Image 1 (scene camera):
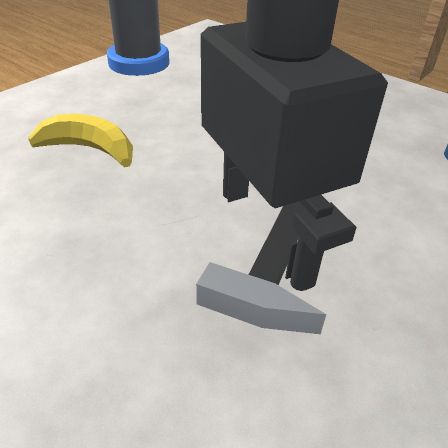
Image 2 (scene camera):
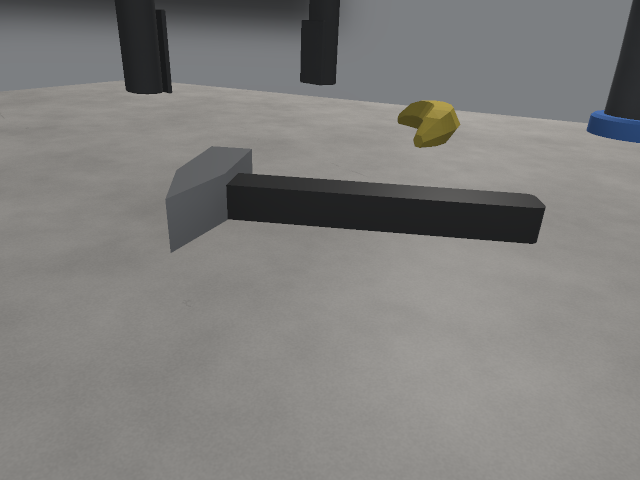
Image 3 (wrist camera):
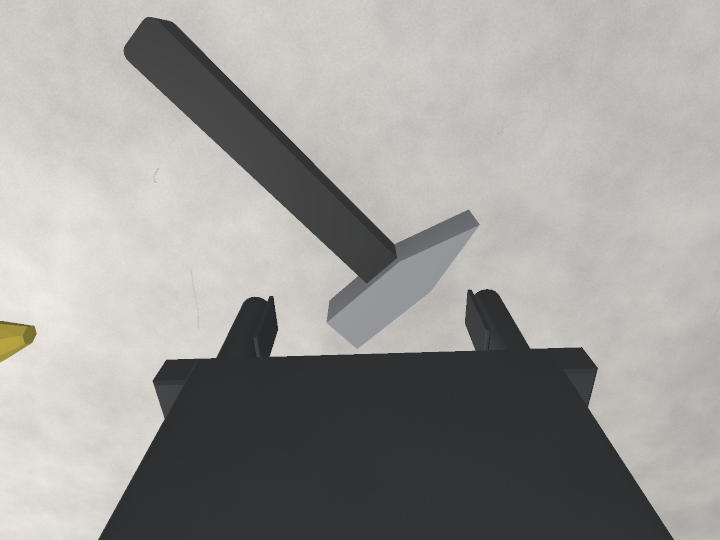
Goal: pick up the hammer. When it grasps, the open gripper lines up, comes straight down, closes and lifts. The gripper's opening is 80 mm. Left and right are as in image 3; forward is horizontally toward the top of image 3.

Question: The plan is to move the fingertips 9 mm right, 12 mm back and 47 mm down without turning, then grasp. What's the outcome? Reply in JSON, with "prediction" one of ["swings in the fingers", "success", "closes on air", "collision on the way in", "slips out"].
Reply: {"prediction": "success"}
